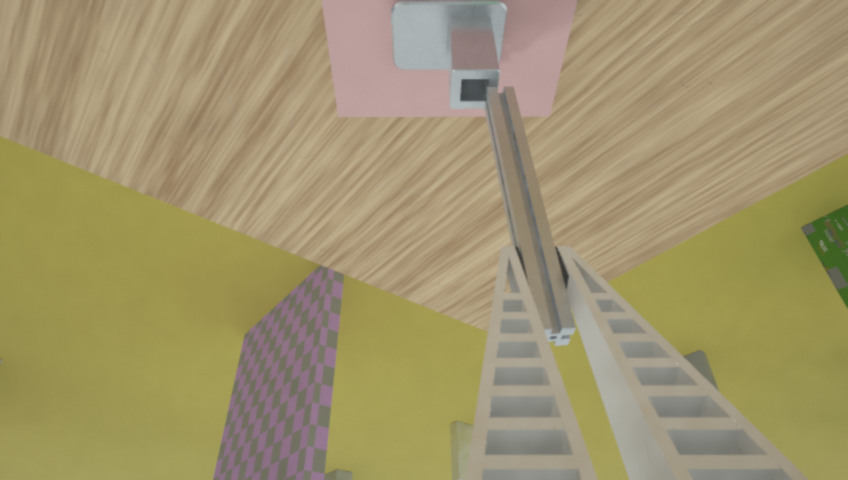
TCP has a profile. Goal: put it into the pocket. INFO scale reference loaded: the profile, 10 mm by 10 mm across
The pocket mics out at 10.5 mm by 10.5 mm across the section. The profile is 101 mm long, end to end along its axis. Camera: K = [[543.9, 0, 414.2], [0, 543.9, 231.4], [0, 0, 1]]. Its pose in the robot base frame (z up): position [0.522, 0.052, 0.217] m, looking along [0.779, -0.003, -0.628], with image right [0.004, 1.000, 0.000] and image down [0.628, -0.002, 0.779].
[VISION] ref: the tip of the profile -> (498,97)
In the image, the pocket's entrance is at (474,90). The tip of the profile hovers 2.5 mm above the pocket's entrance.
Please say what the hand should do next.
Swing the profile's tail end 2.6 deg left, pivoting on its tip. Shift the profile 8.8 mm left and 3.2 mm to the near side. Then guide it straight in.

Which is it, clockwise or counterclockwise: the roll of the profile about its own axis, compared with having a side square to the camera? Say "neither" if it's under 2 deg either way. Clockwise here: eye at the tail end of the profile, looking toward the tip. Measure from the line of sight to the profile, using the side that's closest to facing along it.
clockwise

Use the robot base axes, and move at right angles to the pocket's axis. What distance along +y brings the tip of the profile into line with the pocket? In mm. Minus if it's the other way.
-9.3

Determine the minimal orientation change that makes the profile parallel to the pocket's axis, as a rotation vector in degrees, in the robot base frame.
[3, -1, 0]

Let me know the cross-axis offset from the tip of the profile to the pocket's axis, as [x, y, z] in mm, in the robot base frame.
[-1.4, -9.3, 0.0]

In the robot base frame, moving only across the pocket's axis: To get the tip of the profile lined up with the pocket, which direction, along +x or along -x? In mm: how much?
1.4 mm -x

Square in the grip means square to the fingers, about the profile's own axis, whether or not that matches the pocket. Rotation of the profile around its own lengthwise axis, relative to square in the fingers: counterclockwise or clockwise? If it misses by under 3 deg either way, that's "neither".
neither

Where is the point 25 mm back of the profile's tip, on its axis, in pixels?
(508,142)

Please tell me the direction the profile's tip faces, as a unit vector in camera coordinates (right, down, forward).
[-0.05, -0.79, 0.61]

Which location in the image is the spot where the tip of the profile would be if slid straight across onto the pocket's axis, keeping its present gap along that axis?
(474,94)

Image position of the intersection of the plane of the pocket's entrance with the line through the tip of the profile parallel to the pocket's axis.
(498,93)

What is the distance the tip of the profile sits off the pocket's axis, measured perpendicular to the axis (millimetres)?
9.4
